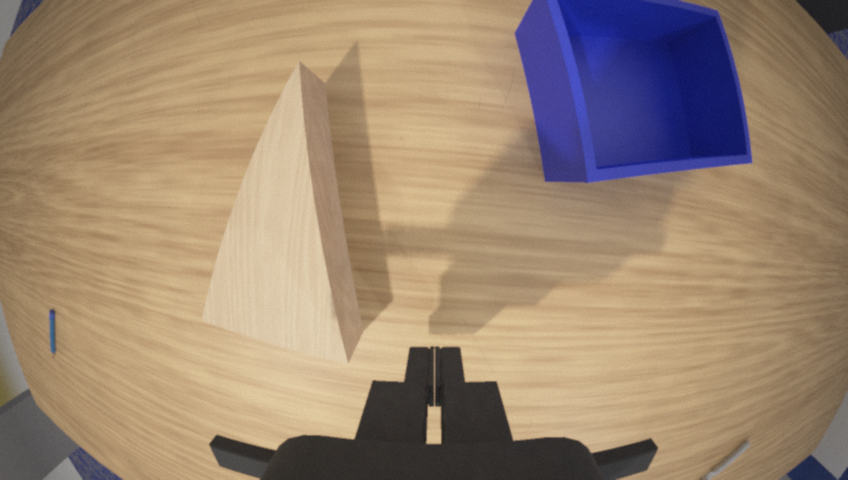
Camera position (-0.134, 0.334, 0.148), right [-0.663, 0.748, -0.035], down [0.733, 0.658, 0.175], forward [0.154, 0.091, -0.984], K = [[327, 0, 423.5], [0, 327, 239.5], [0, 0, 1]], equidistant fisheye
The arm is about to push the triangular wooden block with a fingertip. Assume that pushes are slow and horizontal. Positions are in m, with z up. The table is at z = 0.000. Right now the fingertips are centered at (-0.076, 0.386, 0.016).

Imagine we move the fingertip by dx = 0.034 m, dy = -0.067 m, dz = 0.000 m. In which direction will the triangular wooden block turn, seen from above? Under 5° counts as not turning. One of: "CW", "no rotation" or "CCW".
CW
